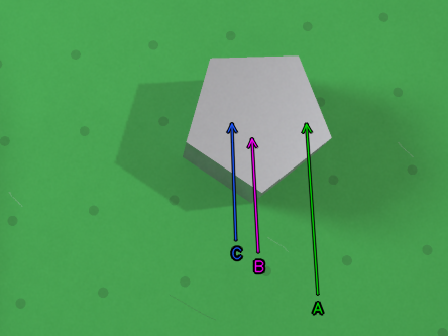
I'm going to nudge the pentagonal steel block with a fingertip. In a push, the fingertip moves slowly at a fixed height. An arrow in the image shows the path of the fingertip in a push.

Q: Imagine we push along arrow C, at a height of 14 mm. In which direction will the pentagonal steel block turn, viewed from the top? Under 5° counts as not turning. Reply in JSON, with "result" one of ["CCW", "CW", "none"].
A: {"result": "CW"}
